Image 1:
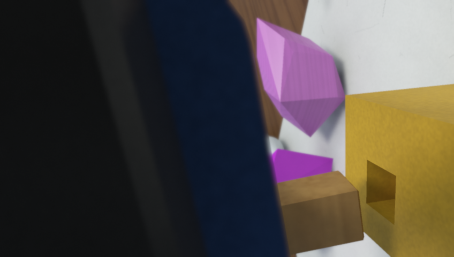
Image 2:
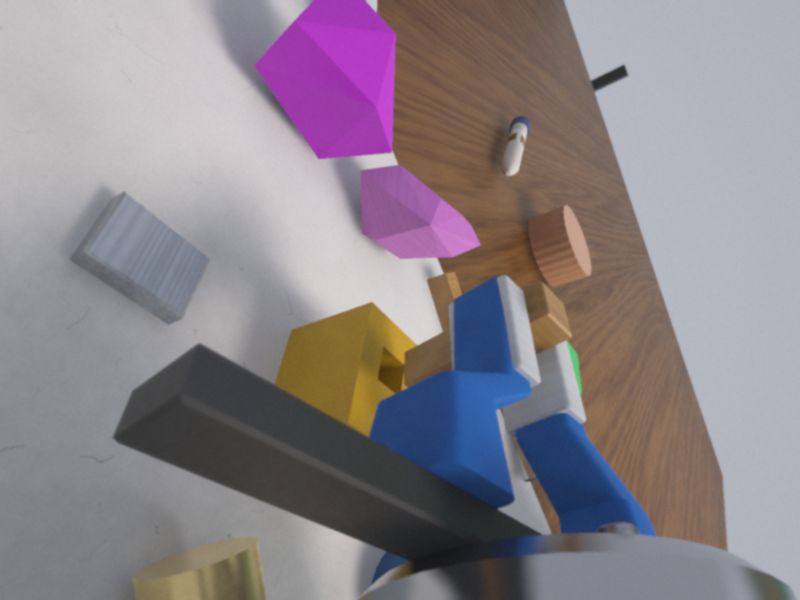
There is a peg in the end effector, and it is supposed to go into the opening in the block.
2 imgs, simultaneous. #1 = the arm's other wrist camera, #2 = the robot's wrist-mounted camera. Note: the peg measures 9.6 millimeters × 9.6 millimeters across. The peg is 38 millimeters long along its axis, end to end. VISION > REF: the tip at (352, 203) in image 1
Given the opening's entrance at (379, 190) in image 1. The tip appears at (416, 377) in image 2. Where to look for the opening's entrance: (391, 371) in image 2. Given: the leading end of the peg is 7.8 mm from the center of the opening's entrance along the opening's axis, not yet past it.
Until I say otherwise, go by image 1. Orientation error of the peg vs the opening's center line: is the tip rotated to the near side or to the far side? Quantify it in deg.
Near side, 10 degrees
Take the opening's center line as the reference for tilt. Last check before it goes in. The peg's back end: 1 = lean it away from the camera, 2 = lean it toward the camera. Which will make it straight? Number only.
2
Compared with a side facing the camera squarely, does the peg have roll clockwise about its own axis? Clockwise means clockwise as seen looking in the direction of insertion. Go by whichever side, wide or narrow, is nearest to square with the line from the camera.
Yes
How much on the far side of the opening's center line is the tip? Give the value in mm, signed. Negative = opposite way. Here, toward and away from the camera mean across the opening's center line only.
-3.2
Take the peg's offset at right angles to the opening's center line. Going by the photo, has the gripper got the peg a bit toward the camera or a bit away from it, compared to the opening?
A bit toward the camera, 3.2 mm.
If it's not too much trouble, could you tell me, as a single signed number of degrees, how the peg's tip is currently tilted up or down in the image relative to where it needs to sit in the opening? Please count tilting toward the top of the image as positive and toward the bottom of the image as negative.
+3°
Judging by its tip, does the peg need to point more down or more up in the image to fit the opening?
down
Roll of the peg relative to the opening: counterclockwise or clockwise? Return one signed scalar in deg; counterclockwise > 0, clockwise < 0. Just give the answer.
0
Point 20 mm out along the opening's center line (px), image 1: (282, 205)
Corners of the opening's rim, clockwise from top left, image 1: (366, 159), (396, 175), (394, 225), (366, 203)
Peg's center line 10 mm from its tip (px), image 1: (299, 213)
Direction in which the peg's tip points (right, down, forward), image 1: [0.98, -0.20, -0.01]
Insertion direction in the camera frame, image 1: [0.98, -0.11, 0.15]
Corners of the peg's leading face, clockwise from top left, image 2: (403, 352), (428, 370), (429, 403), (402, 385)
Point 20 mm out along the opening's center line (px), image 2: (460, 354)
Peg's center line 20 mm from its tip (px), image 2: (484, 344)
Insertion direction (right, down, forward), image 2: [-0.82, 0.28, 0.50]
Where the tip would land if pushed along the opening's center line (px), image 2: (390, 384)
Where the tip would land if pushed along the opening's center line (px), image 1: (390, 197)
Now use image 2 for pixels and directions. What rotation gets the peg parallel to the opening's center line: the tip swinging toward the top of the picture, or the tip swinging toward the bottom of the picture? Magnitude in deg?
Up, 10 degrees
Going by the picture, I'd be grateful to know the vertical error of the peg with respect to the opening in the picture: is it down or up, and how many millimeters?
Down, 2.9 mm
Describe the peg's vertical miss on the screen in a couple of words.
Too far down
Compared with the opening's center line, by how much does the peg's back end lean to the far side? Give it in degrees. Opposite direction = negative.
-1
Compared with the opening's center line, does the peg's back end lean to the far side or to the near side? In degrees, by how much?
Near side, 1 degree
